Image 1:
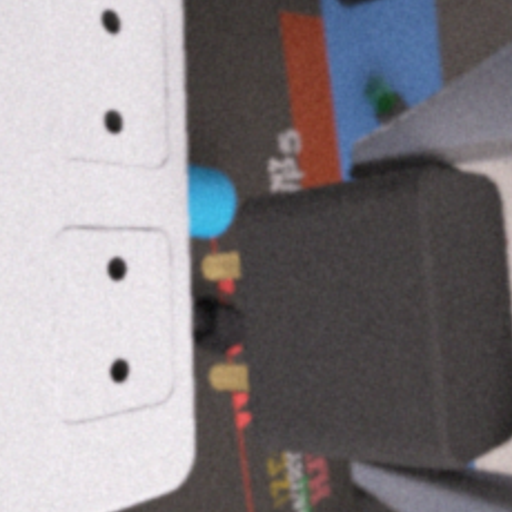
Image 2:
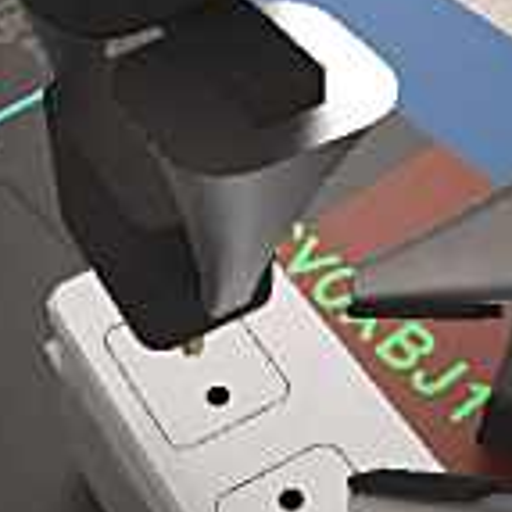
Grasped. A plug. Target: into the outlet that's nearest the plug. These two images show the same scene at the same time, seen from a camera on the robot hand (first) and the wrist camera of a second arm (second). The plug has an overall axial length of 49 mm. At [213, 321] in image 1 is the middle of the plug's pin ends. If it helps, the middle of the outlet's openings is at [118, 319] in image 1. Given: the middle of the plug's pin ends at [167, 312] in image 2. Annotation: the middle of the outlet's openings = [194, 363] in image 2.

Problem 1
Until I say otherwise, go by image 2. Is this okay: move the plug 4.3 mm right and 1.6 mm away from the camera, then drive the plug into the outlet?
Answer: Not yet. Tilt the plug's back end 2° left and 3° away from the camera, pivoting on its tip. Then make that move, and slide it straight in.
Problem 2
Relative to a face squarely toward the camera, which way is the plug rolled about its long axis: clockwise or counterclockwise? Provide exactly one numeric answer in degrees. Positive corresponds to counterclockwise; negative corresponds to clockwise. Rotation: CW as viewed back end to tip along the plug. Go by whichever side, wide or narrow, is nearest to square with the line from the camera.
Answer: 26
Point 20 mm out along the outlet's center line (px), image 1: [195, 322]
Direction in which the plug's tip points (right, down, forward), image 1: [-0.78, 0.10, 0.61]
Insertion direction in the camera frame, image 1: [-0.79, 0.04, 0.61]
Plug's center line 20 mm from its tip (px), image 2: [163, 246]
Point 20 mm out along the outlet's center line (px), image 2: [189, 302]
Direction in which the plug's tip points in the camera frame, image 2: [-0.04, 0.59, 0.81]
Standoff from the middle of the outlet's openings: 19.9 mm
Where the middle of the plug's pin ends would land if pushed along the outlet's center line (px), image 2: [174, 371]
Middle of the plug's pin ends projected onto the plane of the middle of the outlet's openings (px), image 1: [137, 319]
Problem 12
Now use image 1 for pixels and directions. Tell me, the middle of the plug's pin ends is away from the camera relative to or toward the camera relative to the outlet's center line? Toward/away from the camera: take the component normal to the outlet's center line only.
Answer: Away
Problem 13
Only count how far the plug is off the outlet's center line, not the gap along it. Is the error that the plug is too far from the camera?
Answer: Yes
